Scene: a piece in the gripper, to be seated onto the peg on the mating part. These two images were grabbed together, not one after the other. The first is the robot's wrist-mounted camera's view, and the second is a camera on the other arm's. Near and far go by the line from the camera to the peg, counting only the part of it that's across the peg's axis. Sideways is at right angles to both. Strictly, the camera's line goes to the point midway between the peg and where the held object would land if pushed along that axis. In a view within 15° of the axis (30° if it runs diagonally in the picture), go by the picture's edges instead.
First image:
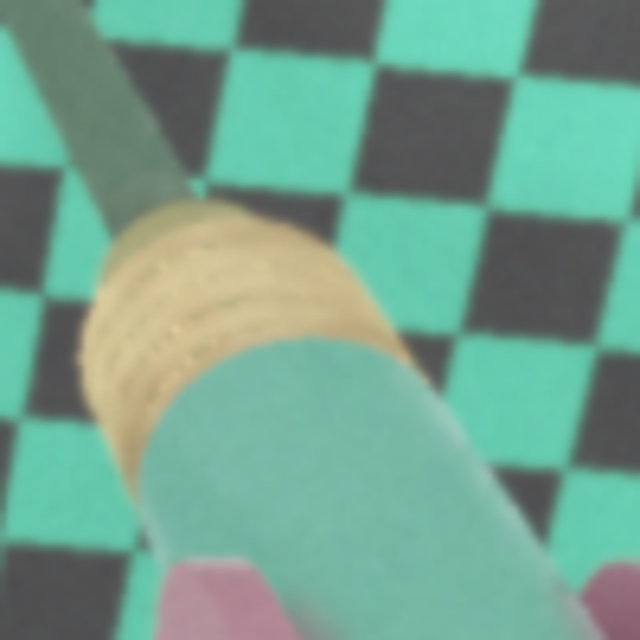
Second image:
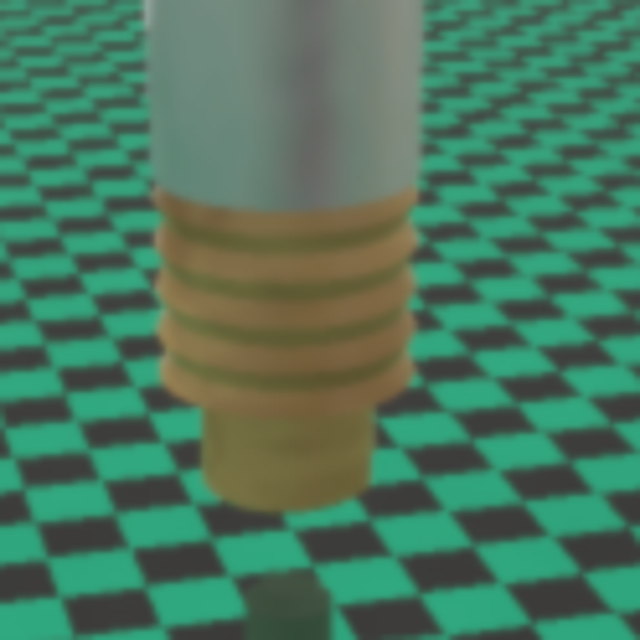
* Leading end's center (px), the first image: (191, 284)
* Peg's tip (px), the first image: (157, 224)
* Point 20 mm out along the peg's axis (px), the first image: (244, 381)
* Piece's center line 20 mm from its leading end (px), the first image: (287, 460)
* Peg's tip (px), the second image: (288, 582)
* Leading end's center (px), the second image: (287, 478)
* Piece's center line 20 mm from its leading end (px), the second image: (285, 200)
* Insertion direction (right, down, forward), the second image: [0.00, 0.88, 0.47]
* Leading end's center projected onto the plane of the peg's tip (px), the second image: (288, 582)
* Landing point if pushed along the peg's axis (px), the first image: (157, 224)
